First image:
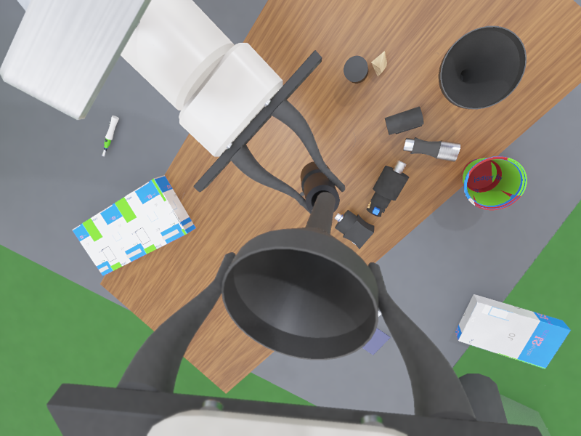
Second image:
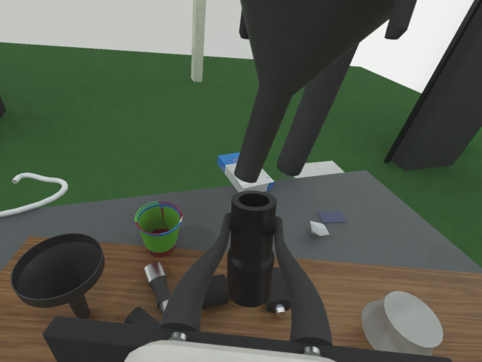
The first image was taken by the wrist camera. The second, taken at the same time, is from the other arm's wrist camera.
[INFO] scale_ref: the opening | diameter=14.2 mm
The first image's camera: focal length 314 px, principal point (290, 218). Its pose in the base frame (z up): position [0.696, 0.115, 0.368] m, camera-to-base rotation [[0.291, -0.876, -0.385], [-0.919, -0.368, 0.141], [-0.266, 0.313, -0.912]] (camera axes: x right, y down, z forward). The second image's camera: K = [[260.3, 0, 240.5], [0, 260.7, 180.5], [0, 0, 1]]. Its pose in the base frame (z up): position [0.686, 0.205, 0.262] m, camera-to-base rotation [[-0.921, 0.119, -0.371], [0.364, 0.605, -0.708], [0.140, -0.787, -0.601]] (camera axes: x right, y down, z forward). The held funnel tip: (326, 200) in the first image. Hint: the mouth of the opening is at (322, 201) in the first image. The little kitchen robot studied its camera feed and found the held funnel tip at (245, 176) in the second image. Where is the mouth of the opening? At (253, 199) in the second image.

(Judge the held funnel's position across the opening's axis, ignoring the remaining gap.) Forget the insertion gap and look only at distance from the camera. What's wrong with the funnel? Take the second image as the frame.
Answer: Too close to the camera.
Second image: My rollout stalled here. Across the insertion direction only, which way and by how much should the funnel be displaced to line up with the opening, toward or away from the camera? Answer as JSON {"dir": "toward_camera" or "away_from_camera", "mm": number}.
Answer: {"dir": "away_from_camera", "mm": 3.4}
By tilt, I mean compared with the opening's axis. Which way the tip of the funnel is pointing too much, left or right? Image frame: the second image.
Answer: It points too much to the left.
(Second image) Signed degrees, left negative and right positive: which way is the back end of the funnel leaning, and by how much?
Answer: +16°
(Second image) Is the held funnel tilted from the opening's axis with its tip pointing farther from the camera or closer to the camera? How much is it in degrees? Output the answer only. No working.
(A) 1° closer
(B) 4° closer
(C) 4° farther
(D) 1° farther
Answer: C
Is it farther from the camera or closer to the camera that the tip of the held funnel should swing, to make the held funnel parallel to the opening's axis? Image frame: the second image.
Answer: closer
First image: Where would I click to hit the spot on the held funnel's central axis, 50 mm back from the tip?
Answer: (311, 255)
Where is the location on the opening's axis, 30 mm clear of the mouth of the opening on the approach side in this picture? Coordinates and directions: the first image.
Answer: (328, 221)
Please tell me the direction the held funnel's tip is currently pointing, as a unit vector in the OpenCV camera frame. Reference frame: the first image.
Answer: [0.22, -0.53, 0.82]
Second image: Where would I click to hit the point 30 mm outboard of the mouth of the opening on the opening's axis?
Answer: (257, 135)
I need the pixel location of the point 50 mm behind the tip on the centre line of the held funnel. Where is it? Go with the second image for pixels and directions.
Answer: (288, 52)
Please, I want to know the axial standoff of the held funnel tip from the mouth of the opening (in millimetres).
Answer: 12.5 mm
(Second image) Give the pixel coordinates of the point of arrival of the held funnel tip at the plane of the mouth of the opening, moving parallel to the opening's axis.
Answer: (244, 202)
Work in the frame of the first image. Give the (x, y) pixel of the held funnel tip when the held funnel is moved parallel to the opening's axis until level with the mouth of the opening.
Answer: (323, 192)
